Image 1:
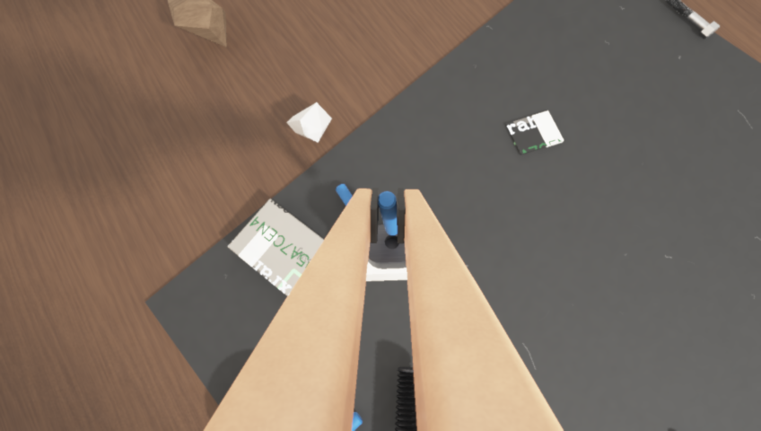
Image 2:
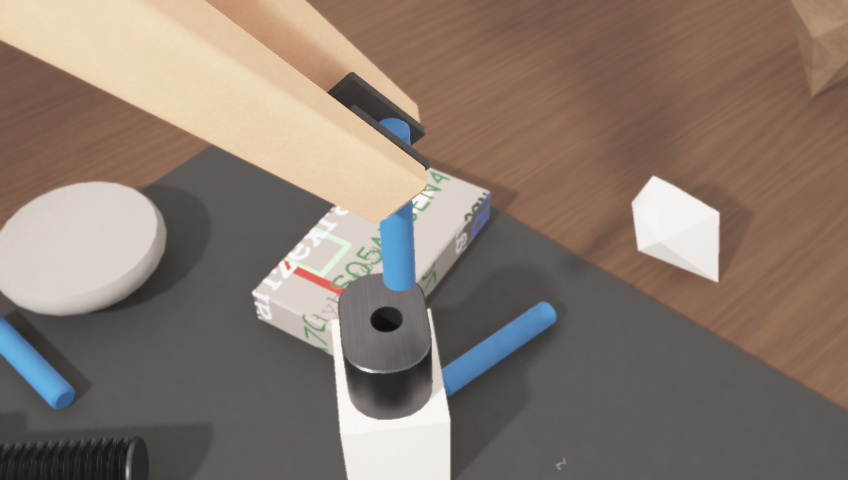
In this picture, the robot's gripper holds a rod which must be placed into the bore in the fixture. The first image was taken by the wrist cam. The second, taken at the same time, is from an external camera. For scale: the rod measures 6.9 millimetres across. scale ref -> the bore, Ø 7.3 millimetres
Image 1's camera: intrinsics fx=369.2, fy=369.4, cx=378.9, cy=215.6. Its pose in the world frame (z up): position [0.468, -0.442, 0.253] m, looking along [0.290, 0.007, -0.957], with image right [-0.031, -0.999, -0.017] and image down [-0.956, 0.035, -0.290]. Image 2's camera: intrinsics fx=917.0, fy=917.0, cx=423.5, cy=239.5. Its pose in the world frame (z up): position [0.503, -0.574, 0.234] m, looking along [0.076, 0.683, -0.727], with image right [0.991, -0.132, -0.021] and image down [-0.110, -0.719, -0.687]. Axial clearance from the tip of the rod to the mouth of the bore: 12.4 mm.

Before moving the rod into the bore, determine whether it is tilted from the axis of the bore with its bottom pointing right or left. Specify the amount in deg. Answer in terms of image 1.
Right, 4°
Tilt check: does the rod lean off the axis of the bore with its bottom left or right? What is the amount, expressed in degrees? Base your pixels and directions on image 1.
Right, 4°
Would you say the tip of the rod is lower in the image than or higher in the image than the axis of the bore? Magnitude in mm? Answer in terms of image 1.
Higher, 3.5 mm
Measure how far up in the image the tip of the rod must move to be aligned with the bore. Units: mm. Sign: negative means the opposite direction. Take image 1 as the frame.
-3.5
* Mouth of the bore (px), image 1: (392,241)
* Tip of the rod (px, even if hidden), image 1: (392,228)
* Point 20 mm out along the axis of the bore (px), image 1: (392,231)
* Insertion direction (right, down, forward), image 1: [0.02, 0.29, 0.96]
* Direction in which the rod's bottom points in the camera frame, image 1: [0.09, 0.29, 0.95]
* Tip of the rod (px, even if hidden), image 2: (399,281)
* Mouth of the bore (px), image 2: (386,319)
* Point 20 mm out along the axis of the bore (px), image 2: (381,258)
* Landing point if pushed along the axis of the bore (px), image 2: (402,318)
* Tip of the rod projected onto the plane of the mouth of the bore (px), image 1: (392,235)
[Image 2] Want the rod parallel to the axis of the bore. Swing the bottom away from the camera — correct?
Yes
